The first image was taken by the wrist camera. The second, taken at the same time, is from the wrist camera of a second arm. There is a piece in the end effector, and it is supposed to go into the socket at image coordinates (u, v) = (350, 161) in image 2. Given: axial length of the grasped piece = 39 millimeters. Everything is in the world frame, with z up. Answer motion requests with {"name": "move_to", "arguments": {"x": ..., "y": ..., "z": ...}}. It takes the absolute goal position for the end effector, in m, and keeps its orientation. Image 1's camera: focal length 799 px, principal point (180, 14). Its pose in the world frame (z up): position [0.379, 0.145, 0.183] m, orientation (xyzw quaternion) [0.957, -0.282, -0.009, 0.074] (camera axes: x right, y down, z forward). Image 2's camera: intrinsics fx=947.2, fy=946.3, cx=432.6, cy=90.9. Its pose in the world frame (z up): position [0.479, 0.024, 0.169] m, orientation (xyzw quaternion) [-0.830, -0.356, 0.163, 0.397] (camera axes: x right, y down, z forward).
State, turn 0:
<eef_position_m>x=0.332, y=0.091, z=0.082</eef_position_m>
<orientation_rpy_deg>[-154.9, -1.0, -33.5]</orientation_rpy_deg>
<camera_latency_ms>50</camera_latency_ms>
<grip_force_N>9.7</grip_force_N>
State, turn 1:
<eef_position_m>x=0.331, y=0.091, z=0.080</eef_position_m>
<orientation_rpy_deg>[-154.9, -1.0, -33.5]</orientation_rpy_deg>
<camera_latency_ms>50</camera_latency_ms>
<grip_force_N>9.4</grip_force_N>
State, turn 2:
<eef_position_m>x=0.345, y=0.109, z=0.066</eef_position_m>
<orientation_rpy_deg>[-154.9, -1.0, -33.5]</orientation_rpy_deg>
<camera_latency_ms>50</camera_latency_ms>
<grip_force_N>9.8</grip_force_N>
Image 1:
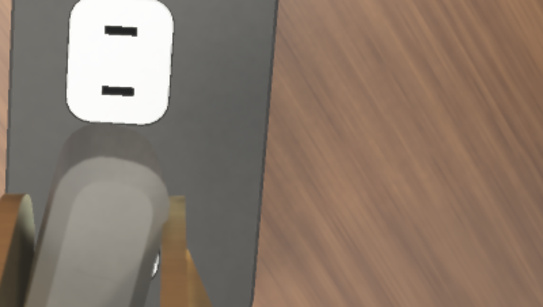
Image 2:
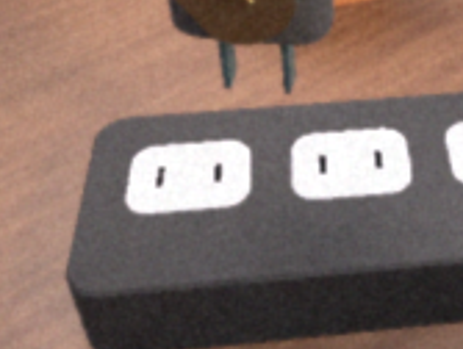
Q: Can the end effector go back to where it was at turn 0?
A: {"name": "move_to", "arguments": {"x": 0.332, "y": 0.091, "z": 0.082}}
